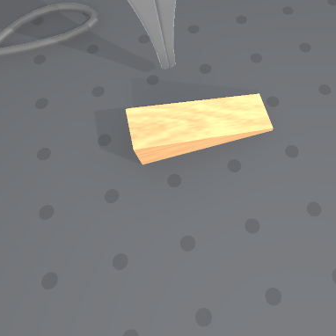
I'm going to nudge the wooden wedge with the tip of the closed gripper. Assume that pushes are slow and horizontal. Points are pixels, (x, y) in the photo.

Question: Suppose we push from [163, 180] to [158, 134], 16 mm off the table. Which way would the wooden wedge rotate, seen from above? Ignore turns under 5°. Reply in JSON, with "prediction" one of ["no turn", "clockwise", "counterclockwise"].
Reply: {"prediction": "clockwise"}
